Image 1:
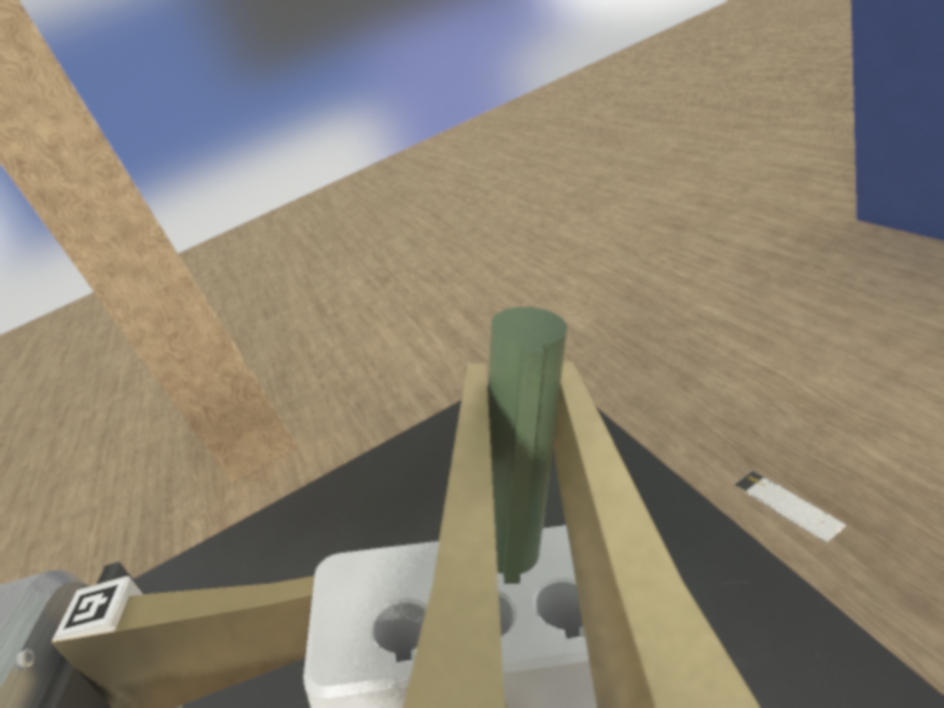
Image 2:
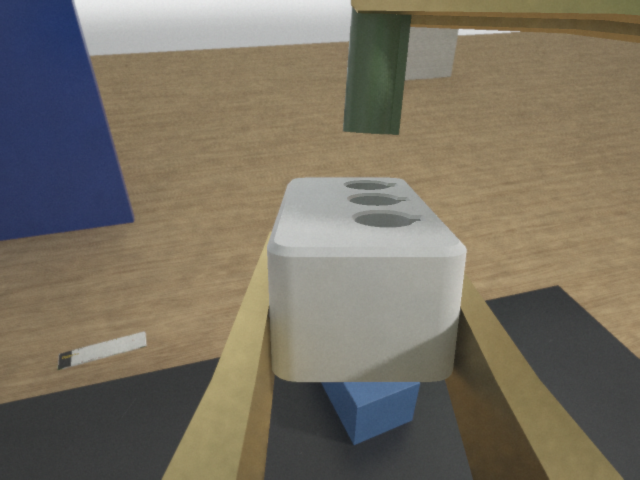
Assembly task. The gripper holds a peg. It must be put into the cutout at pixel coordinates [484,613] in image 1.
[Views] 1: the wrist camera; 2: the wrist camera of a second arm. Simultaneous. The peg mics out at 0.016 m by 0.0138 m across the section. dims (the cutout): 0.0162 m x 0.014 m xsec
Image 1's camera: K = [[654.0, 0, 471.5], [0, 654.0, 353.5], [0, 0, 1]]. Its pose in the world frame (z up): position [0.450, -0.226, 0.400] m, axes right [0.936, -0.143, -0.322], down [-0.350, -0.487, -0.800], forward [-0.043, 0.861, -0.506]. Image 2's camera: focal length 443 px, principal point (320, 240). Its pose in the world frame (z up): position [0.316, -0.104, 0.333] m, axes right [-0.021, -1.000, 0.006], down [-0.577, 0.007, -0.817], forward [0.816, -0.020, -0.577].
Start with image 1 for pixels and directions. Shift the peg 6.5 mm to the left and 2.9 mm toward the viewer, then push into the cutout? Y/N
No. Tilt the peg's back end 4.1 degrees to the left and 3.0 degrees away from the viewer, pivoting on its leading end. Twist it 6.7 degrees anticlockwise, as seen from its back end. Then make that move, and slide it straight in.
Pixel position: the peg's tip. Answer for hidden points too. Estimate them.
(509, 550)
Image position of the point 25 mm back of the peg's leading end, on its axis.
(516, 469)
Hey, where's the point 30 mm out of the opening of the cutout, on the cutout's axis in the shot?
(479, 520)
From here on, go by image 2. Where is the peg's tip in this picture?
(366, 132)
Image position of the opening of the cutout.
(374, 198)
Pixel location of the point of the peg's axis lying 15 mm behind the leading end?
(371, 77)
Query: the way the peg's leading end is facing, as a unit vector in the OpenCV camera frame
[-0.06, 0.96, 0.26]
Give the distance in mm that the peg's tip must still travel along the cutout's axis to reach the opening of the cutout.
17.7 mm
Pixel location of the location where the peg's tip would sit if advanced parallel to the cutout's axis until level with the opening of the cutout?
(364, 193)
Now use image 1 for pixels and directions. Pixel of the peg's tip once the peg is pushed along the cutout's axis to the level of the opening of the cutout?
(510, 602)
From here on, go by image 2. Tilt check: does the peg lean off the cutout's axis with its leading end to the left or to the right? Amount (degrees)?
3.0 degrees left
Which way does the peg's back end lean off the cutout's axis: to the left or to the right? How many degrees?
3.0 degrees right
